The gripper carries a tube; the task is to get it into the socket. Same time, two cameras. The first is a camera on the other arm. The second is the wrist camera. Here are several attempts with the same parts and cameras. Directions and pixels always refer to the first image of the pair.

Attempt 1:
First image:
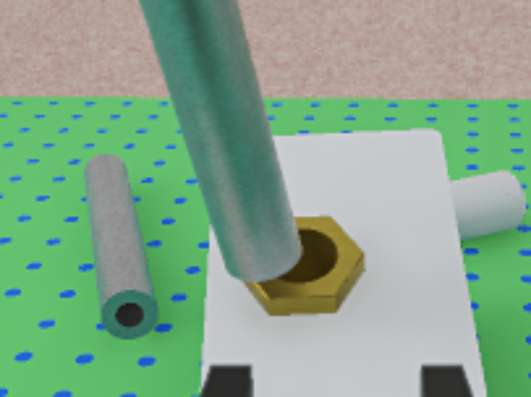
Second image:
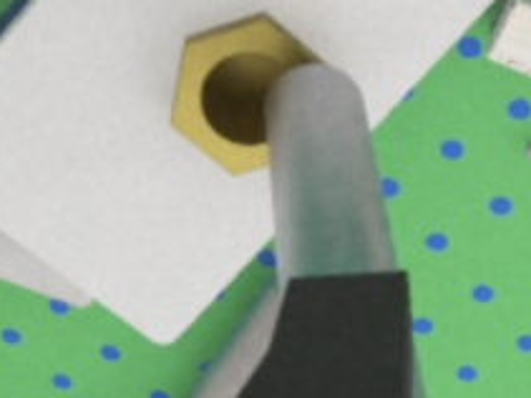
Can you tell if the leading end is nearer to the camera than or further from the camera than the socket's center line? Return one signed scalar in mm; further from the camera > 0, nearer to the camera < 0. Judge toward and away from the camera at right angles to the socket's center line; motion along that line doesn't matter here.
-8.1

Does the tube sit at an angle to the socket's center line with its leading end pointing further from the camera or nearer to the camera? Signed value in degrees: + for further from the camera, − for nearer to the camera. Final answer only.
-9
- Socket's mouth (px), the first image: (300, 255)
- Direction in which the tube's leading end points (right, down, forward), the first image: [0.18, 0.77, 0.61]
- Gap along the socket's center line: 9.2 mm

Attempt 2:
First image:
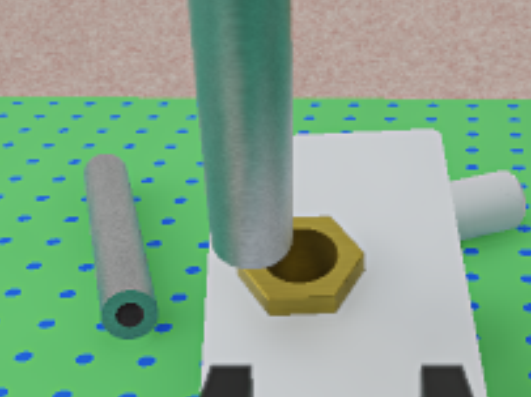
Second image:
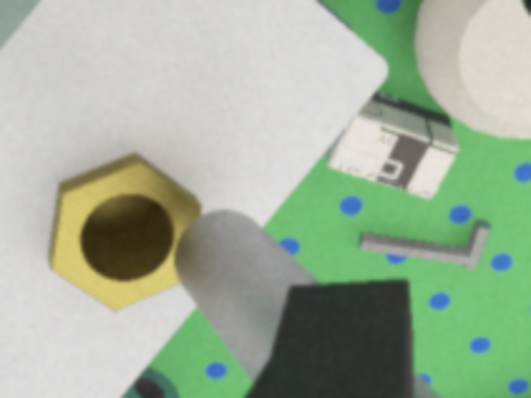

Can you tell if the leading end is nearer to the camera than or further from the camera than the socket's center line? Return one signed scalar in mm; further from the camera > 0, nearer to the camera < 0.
-10.3

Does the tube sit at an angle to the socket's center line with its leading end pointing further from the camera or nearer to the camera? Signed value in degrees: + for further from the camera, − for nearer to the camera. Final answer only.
5
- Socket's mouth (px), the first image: (300, 255)
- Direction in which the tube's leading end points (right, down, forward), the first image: [-0.03, 0.62, 0.78]
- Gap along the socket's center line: 18.0 mm

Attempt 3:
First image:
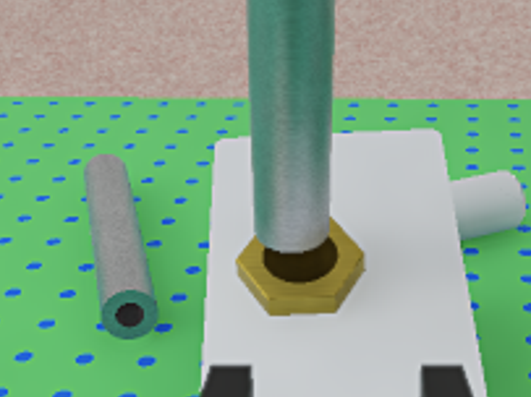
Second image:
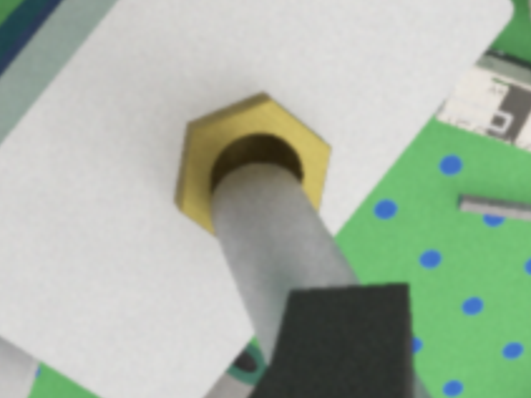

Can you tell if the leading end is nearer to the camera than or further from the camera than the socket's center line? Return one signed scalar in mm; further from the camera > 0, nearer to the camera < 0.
4.1

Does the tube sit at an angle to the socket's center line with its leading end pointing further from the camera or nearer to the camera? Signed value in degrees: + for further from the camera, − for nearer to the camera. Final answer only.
-5
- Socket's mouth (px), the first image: (300, 255)
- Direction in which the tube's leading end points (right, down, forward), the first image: [-0.02, 0.74, 0.67]
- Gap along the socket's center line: 5.7 mm

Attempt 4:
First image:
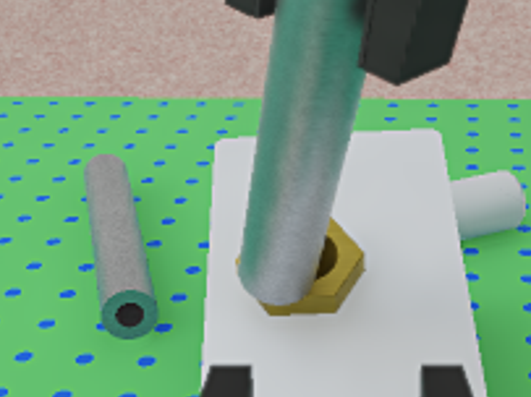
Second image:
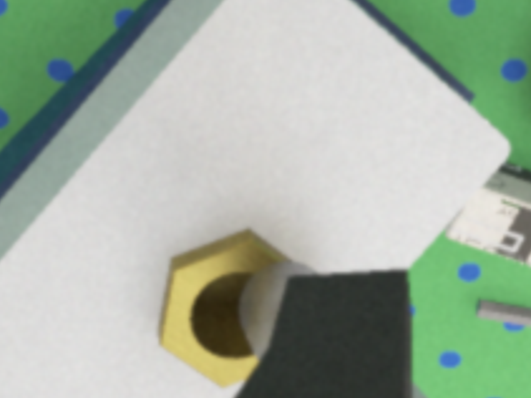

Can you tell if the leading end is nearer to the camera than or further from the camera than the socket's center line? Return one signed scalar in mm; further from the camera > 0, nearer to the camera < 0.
-7.3

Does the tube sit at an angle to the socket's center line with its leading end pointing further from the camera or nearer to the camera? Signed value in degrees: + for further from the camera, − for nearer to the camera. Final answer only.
9
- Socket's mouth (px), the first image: (300, 255)
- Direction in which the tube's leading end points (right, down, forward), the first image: [-0.16, 0.57, 0.81]
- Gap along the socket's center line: 2.3 mm

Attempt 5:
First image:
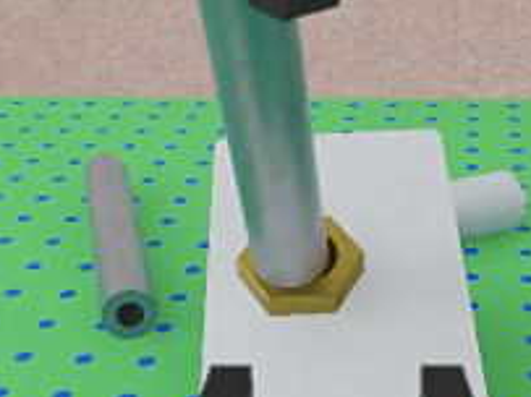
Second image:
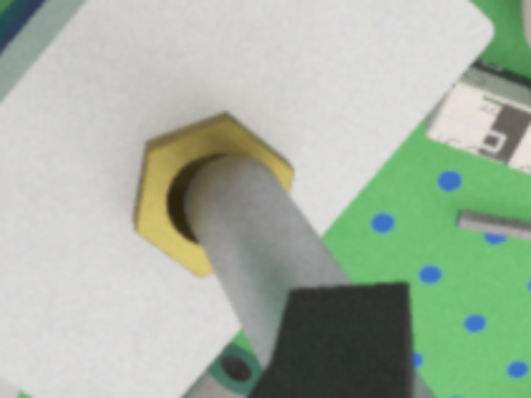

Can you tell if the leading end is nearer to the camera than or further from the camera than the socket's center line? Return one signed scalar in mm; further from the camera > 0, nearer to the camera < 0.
-2.2

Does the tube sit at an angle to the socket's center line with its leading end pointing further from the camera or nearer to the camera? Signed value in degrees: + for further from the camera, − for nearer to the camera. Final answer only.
1
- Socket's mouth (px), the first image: (300, 255)
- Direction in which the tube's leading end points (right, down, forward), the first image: [0.08, 0.67, 0.74]
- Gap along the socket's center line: 1.3 mm
